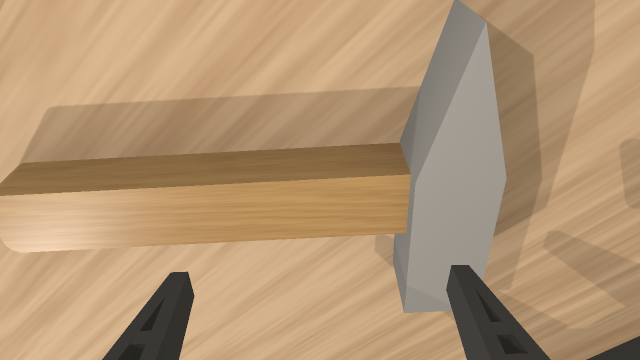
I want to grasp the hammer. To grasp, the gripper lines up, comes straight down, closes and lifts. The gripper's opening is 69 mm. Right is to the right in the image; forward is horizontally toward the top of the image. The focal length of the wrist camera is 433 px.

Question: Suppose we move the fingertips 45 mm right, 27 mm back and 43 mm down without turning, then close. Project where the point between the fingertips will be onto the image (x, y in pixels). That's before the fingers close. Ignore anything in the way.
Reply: (435, 245)

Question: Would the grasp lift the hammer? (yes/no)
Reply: yes
